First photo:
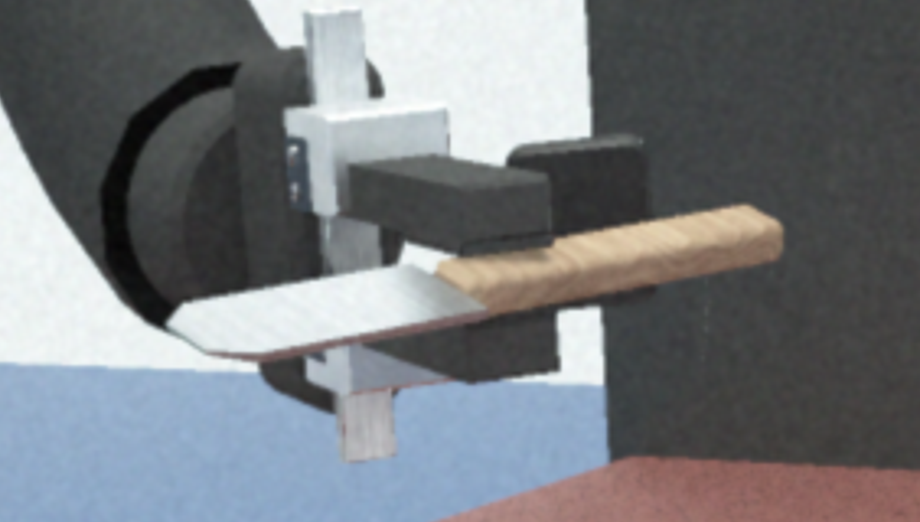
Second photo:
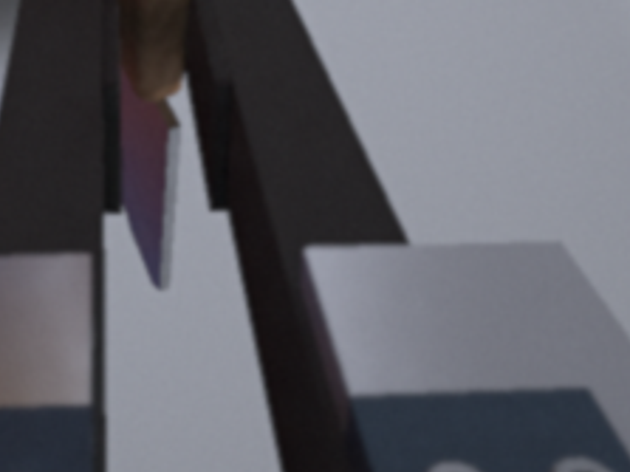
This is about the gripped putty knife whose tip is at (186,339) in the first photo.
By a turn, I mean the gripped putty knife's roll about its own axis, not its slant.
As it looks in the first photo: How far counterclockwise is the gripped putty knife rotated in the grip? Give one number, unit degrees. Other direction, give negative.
-19

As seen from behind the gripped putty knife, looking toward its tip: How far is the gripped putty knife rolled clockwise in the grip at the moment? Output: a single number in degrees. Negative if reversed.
-19

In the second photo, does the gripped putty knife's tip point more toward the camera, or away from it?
away

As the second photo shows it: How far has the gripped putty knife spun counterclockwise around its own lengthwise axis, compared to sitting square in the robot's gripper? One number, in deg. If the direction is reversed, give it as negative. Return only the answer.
19
